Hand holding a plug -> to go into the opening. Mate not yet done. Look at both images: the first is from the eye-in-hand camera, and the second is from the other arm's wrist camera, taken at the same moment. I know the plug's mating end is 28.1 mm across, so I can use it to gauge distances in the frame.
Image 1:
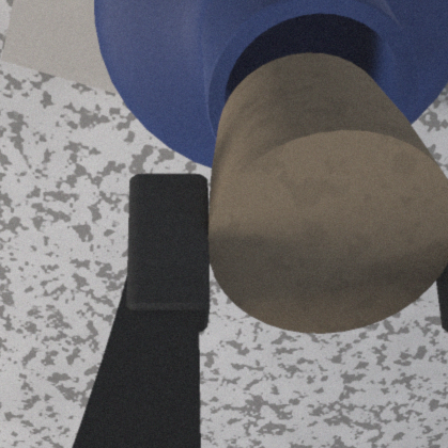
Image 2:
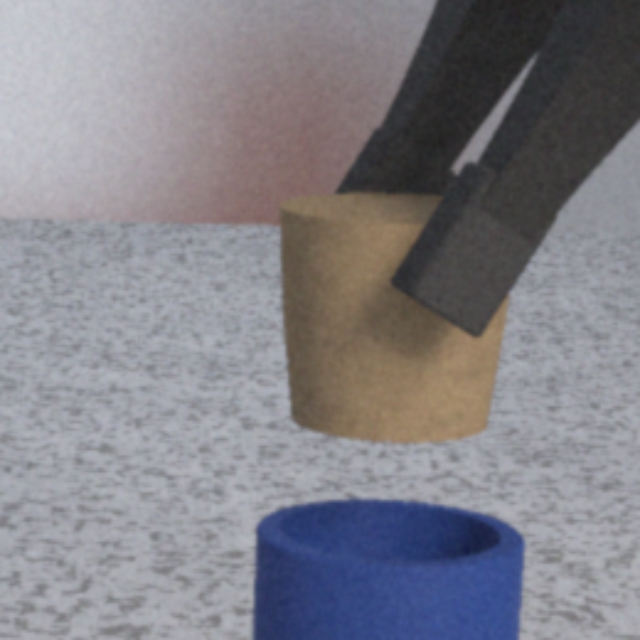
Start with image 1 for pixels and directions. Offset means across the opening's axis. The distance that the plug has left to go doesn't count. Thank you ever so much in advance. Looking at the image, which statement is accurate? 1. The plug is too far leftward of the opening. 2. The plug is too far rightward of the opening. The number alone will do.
1
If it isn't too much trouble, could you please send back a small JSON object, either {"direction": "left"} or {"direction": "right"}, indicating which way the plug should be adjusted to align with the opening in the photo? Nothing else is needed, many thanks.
{"direction": "right"}
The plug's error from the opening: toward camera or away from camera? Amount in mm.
Toward camera, 3.2 mm.
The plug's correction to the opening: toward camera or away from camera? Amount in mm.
Away from camera, 3.2 mm.
